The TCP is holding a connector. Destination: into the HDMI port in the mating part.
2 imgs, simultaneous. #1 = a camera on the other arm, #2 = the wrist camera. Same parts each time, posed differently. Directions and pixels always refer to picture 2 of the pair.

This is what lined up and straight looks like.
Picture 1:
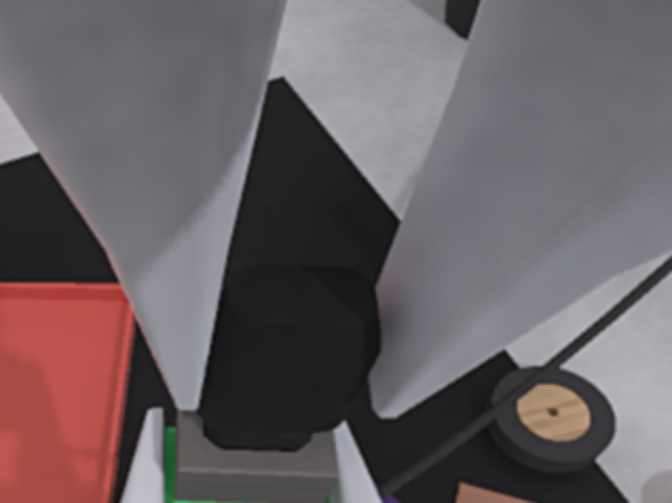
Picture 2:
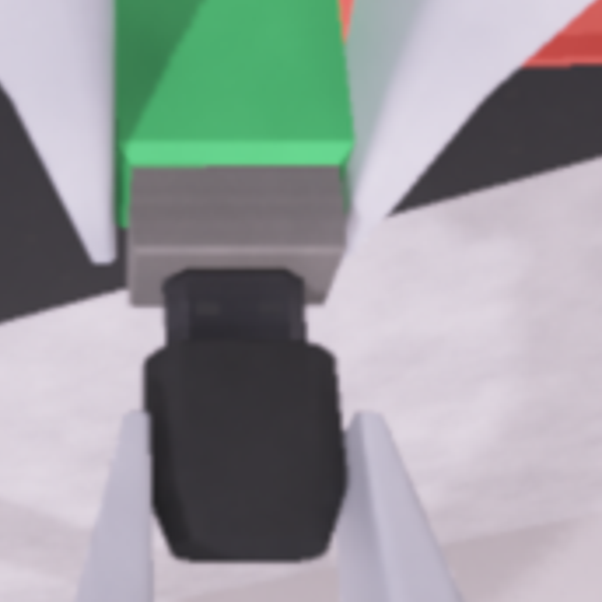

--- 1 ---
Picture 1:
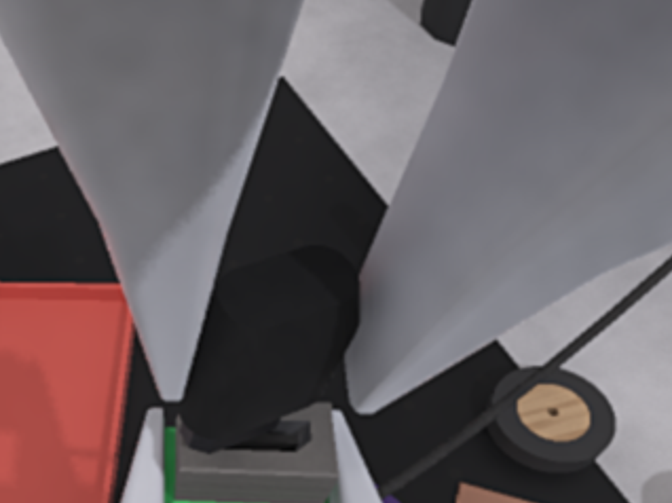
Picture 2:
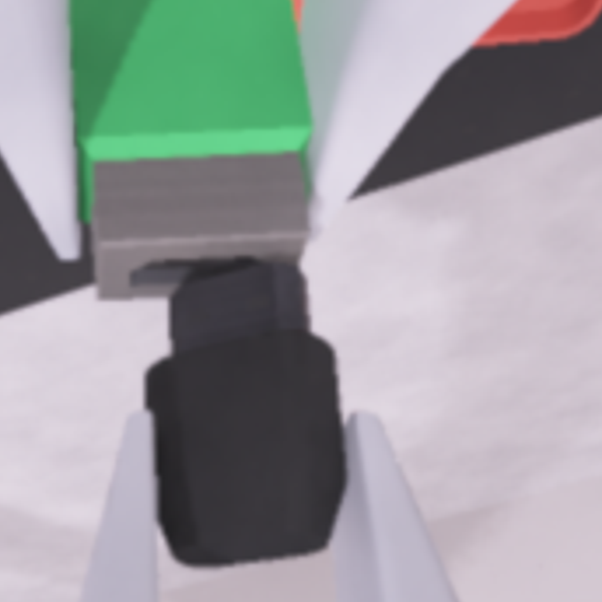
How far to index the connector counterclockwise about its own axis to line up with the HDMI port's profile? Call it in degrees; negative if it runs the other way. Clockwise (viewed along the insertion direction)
-27

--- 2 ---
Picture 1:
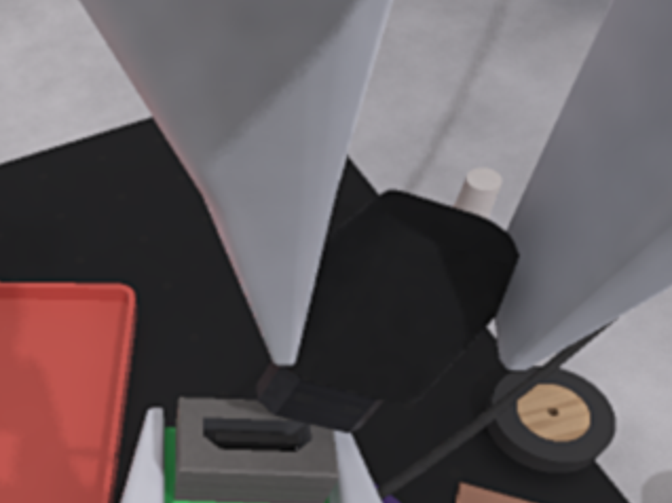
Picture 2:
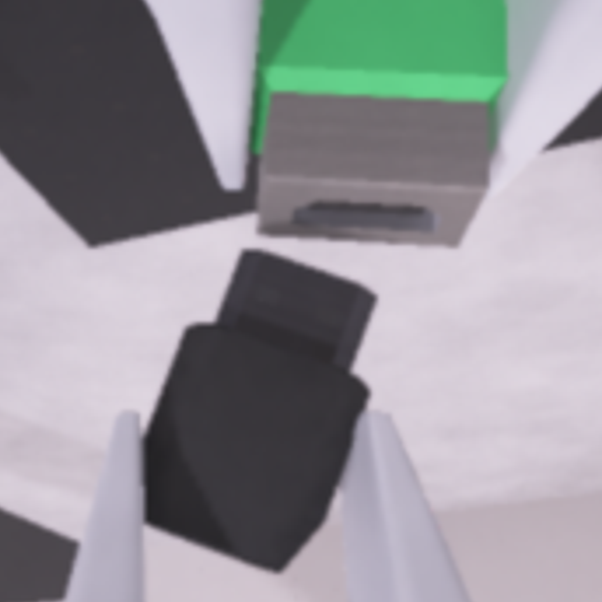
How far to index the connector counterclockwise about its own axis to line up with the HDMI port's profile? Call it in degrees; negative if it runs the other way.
2
